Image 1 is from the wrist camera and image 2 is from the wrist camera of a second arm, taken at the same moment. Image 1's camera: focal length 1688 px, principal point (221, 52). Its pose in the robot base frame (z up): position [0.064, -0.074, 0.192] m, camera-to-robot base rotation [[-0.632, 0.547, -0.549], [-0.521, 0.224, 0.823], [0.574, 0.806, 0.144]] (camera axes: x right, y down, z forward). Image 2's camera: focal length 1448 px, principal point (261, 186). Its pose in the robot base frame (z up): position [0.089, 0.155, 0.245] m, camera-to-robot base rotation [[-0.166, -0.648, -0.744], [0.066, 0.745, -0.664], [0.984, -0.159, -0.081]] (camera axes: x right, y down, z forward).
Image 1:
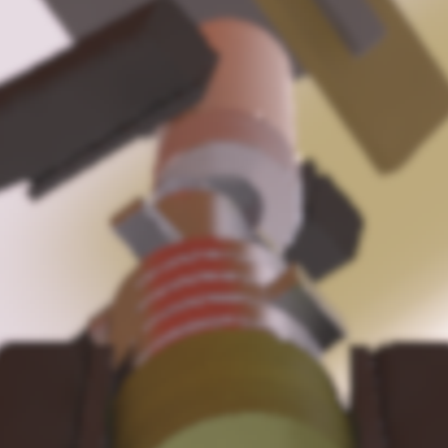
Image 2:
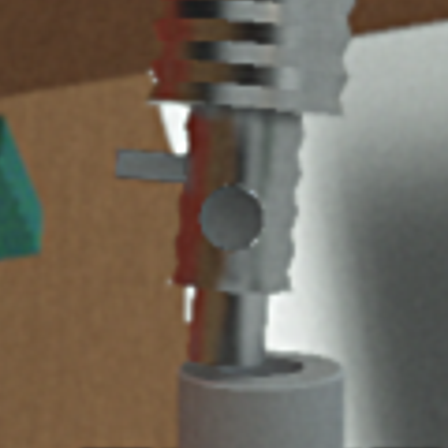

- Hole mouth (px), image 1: (225, 208)
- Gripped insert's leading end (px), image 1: (184, 206)
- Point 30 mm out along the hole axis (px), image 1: (223, 364)
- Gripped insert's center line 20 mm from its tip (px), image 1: (203, 305)
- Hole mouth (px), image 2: (261, 366)
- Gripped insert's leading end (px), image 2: (225, 361)
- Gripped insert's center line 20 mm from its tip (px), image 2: (242, 147)
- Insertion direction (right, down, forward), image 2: [0.00, 1.00, 0.10]
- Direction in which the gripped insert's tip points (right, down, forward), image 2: [-0.08, 1.00, 0.02]
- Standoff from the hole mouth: 1.1 mm
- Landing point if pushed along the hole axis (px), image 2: (225, 372)
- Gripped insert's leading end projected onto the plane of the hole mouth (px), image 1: (185, 201)
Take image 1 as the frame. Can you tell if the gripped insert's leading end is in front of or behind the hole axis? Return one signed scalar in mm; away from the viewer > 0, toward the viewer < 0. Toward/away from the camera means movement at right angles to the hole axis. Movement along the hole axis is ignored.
-0.7
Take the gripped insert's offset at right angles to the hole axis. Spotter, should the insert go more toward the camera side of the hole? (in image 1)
No
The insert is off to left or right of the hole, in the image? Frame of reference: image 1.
Left
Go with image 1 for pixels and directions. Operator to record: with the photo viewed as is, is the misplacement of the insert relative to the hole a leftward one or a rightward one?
Leftward
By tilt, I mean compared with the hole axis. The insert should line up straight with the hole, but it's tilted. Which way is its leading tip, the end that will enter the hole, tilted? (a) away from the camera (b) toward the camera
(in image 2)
b
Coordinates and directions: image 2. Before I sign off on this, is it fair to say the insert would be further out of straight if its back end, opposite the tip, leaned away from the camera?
Yes
